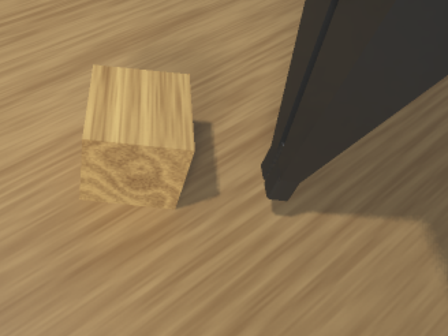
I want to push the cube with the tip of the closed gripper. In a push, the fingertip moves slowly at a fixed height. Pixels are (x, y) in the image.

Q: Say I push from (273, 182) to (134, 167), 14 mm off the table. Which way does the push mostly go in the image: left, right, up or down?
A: left

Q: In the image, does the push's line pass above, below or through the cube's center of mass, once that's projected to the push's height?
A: Below it

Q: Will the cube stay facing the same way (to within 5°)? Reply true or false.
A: false
